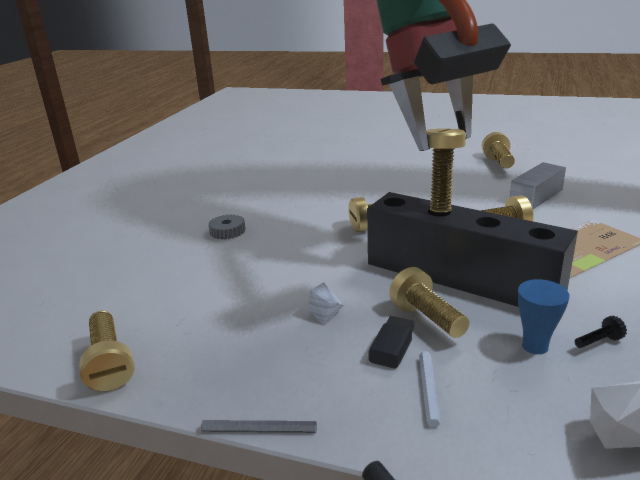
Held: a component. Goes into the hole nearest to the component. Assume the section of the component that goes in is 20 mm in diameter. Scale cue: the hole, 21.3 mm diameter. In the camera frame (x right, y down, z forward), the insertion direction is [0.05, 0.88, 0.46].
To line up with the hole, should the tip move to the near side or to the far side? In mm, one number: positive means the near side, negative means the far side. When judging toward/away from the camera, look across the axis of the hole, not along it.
-1
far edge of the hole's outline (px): [439, 206]
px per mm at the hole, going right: 1.1
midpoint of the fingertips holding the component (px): [445, 144]
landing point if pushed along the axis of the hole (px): [440, 212]
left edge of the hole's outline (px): [427, 211]
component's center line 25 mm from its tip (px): [441, 183]
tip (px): [440, 210]
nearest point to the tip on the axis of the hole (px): [439, 209]
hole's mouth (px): [439, 211]
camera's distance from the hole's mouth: 54.8 cm
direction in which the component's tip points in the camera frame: [0.02, 0.96, 0.29]
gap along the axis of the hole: 2 mm

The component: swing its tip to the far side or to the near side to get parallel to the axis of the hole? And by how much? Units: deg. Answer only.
11° to the far side

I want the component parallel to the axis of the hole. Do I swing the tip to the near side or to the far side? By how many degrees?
11° to the far side
